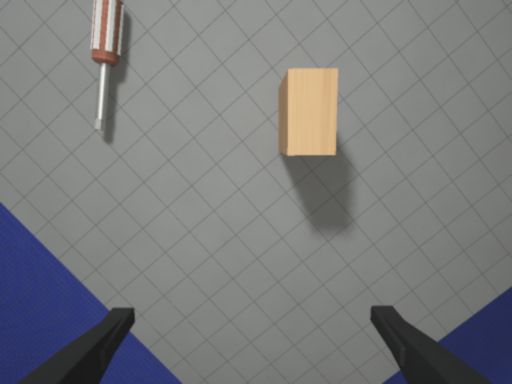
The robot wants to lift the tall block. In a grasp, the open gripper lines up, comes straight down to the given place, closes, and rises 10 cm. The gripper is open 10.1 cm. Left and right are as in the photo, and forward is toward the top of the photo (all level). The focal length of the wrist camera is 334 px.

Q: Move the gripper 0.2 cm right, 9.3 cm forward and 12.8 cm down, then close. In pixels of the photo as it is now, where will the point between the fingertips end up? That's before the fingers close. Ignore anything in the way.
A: (255, 115)

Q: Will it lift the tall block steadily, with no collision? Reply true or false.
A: false

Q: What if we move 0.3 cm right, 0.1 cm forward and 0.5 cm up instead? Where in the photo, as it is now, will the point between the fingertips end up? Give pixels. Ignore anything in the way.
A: (259, 316)

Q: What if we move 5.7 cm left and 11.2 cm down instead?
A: (178, 238)

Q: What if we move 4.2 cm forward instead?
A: (252, 218)
